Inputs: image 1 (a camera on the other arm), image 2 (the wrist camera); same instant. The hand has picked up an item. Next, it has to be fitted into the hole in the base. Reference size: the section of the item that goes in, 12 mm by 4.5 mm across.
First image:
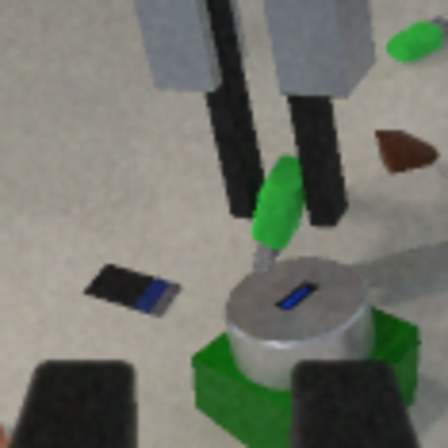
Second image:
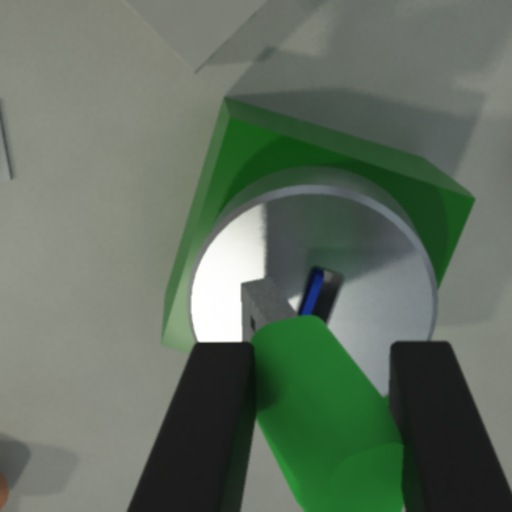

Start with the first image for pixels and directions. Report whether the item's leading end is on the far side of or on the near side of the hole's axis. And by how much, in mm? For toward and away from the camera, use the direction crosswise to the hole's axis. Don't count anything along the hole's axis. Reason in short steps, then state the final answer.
The first image: tip at (268, 257), hole at (297, 296)
The second image: tip at (255, 315), hole at (315, 306)
Let g be the gap along the axis, d the offset away from the first image's camera, and s the offset to the right in the first image
s ≈ -5.7 mm
In the first image it looks 11.7 mm out along the axis: 0.81 g + 0.58 d + 0.01 s = 11.7
In the second image it looks 1.4 mm out along the axis: 0.41 g - 0.77 d - 0.48 s = 1.4
Solving: g = 9.6 mm, d = 6.9 mm
=> 6.9 mm to the far side
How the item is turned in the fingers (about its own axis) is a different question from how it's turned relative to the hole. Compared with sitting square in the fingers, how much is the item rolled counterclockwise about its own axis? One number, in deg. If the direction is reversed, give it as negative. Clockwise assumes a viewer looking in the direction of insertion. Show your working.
Across its tip, its midline runs from (260, 253) to (275, 260)
Square in the fingers, that would run from (260, 254) to (275, 260)
So it's rolled about 2° clockwise
=> -2
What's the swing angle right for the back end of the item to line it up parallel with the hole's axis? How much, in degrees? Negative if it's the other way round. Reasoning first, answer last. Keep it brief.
Tip at (268, 257)
30 mm back along its center line: (286, 183)
If it were straight, that would be at (249, 162)
The difference has a component of 32.7 px right
At about 3.89 px/mm, that's 32.7 / 3.89 = 8.4 mm
Its back end leans asin(8.4 / 30) = 16° that way, so its tip points left
=> -16
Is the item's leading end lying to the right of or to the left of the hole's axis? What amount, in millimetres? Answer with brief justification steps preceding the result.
Tip at (268, 257), hole at (297, 296)
Gap along the axis ≈ 9.5 mm
Pushed straight in, it lands at (274, 285)
Its miss has a component of 20.9 px left
Scale that way ≈ 3.65 px/mm
Offset = 20.9 / 3.65 = 5.7 mm
=> 5.7 mm left
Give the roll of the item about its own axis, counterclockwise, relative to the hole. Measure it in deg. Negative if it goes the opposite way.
+19
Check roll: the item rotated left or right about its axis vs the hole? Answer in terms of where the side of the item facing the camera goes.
Right
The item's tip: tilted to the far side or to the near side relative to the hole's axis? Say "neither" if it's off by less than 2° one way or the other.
Far side
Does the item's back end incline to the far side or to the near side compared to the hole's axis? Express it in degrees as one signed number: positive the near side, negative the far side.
+20
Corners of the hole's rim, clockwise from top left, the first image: (275, 305), (305, 281), (319, 287), (288, 311)
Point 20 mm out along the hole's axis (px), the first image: (285, 234)
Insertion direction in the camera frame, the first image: [0.19, 0.88, 0.43]
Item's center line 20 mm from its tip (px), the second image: (311, 404)
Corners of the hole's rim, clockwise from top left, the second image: (313, 266), (343, 276), (318, 345), (288, 336)
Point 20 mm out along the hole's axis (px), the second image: (314, 372)
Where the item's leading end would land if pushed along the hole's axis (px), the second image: (261, 289)
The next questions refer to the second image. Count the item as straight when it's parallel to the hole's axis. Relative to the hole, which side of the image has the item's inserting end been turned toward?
Left
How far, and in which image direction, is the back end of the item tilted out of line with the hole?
25° to the right
